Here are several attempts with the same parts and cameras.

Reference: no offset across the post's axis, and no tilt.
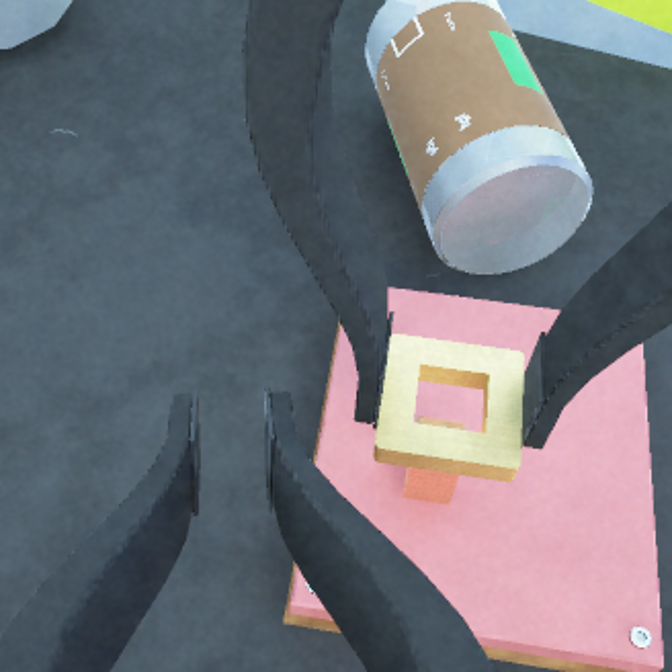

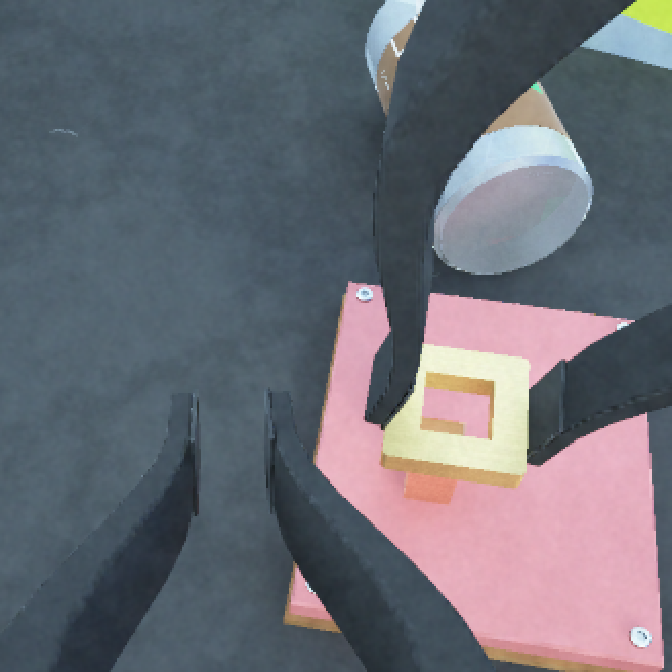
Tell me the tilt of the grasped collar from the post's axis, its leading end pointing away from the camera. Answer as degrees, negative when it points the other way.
0

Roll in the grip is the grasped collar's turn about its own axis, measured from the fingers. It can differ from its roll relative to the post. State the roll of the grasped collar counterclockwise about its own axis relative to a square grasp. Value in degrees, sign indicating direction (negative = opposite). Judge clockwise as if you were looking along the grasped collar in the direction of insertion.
-1

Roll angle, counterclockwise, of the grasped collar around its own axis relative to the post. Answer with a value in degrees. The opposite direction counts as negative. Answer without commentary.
0
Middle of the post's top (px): (440, 438)

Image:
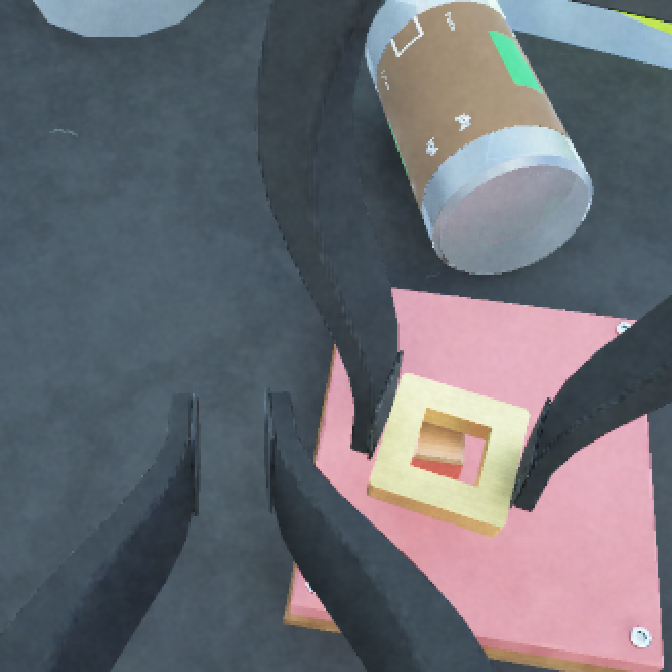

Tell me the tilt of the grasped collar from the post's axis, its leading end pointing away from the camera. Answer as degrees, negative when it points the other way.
2

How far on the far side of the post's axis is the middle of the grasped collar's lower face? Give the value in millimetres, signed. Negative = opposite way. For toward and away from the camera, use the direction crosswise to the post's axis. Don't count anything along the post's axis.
-6

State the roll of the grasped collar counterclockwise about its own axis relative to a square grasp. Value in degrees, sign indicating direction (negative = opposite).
4

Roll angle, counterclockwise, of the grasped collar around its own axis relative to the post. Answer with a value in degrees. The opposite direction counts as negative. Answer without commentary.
-9
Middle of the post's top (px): (440, 438)

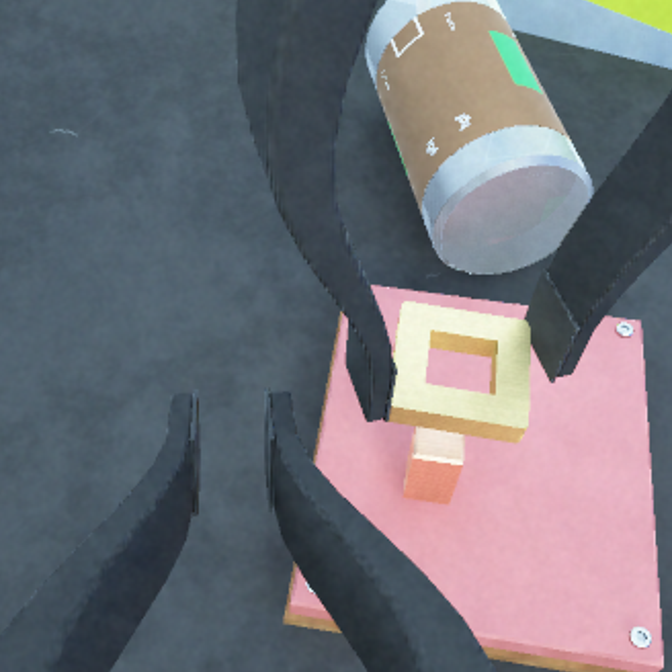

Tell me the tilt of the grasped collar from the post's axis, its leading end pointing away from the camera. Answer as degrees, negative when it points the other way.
-2

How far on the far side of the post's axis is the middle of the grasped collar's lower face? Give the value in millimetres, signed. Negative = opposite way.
10

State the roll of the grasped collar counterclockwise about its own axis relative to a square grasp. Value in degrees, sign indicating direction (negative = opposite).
-25

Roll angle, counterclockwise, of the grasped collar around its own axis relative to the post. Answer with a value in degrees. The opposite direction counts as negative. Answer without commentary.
0
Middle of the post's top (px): (440, 438)

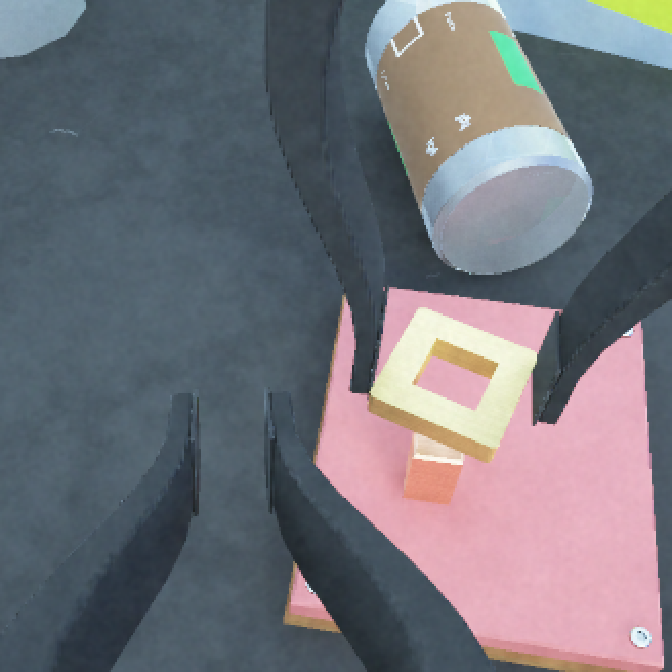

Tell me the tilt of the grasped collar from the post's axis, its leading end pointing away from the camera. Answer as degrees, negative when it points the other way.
-4

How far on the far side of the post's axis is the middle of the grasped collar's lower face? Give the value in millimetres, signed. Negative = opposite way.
9

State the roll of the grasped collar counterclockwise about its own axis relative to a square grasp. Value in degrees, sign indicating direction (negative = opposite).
-18

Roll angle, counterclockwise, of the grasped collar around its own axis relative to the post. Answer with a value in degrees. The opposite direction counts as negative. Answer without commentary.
-18
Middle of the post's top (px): (440, 438)
